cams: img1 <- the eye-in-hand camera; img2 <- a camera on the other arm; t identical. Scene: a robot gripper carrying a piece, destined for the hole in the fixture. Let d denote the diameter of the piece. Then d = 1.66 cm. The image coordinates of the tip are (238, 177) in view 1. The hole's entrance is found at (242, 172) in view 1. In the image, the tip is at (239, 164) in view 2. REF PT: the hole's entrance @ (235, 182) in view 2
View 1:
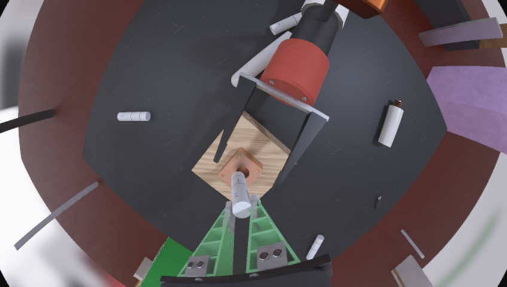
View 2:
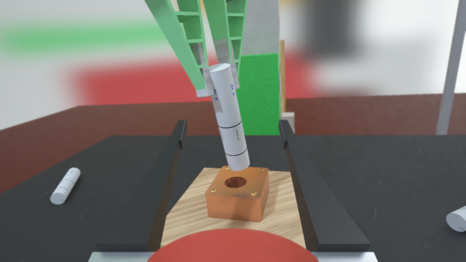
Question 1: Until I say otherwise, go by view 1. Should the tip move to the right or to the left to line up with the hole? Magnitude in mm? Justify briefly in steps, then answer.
Tip at (238, 177), hole at (242, 172)
Gap along the axis ≈ 14.1 mm
Pushed straight in, it lands at (239, 172)
Its miss has a component of 3.3 px to the left
Scale that way ≈ 0.76 px/mm
Offset = 3.3 / 0.76 = 4.3 mm
So: Right, 4.3 mm
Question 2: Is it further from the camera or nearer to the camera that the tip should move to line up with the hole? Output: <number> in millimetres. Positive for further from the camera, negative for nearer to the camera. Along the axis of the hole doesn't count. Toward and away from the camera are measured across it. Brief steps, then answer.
View 1: tip at (238, 177), hole at (242, 172)
View 2: tip at (239, 164), hole at (235, 182)
Let g be the gap along the axis, d the offset away from view 1's camera, and s the offset to the right in view 1
s ≈ -4.3 mm
In view 1 it looks 7.3 mm out along the axis: 0.45 g + 0.9 d + 0.02 s = 7.3
In view 2 it looks 13.2 mm out along the axis: 0.87 g + 0.48 d - 0.08 s = 13.2
Solving: g = 14.2 mm, d = 1.1 mm
So: -1.1
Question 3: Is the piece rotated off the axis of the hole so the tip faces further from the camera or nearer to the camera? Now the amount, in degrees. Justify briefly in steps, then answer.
Tip at (238, 177)
50 mm back along its center line: (240, 195)
If it were straight, that would be at (231, 200)
The difference has a component of 6.3 px nearer to the camera
At about 0.82 px/mm, that's 6.3 / 0.82 = 7.7 mm
Its rear end leans asin(7.7 / 50) = 9° that way, so its tip points further from the camera
So: Further, 9°
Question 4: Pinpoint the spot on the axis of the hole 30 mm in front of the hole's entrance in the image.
(240, 184)
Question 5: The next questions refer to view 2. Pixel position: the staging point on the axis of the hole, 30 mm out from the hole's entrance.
(232, 146)
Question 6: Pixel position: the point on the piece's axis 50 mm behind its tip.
(226, 106)
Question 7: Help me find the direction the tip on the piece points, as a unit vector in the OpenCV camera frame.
[0.19, 0.86, 0.47]
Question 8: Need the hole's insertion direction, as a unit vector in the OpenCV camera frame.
[0.08, 0.95, 0.31]
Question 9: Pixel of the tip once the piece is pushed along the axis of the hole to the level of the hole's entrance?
(240, 180)
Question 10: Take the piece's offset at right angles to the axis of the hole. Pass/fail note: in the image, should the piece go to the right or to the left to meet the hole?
To the left
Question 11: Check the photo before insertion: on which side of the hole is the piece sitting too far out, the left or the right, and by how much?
The right, 4.0 mm
